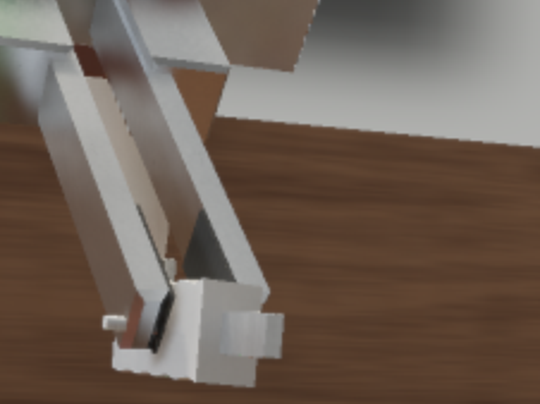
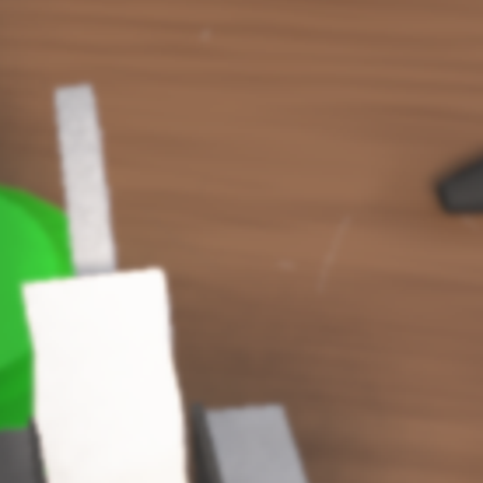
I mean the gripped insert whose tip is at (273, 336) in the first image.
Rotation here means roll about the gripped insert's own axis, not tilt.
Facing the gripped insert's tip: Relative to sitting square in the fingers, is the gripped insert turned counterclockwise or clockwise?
Clockwise

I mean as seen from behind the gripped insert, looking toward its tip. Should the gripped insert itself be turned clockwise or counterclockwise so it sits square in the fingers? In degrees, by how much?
Clockwise, 6 deg
